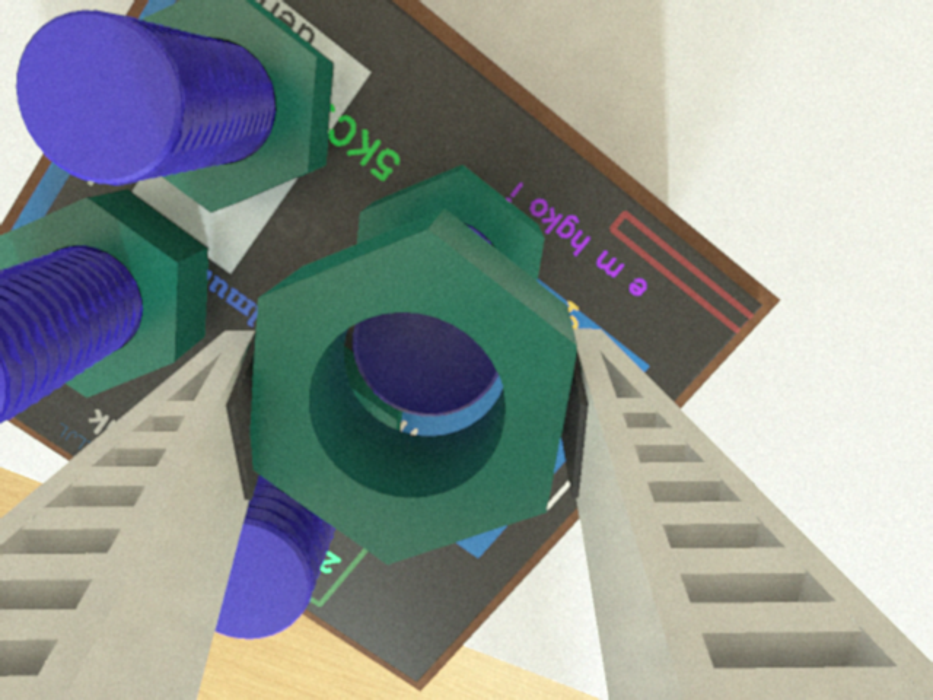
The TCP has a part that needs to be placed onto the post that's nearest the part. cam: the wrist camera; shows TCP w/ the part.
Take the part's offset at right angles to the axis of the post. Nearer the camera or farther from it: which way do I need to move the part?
Nearer the camera.
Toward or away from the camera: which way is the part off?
Away from the camera
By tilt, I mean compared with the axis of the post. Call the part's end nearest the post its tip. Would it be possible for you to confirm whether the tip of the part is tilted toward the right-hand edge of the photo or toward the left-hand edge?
It is tilted toward the right-hand edge.
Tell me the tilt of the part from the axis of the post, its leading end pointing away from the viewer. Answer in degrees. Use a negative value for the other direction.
-1
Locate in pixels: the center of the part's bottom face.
[425, 358]
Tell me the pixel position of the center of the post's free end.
[429, 346]
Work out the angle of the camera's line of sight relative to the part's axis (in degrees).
19°
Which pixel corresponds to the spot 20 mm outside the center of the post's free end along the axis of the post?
[418, 391]
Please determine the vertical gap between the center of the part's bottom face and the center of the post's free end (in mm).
2 mm
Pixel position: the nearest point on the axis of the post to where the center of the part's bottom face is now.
[428, 350]
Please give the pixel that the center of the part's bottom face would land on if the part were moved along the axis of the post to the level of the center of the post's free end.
[426, 354]
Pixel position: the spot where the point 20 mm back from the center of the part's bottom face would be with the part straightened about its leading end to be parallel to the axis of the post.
[413, 407]
